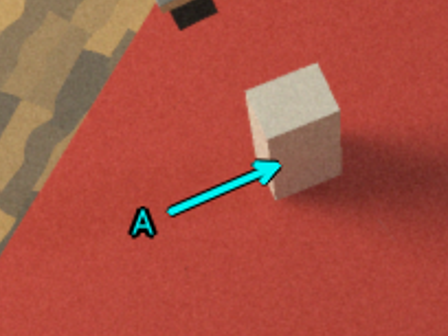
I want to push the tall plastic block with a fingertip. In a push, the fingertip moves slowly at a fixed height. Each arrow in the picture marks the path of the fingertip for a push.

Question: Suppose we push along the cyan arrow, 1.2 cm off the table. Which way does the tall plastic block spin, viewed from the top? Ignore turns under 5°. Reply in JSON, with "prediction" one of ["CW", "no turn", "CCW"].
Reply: {"prediction": "no turn"}
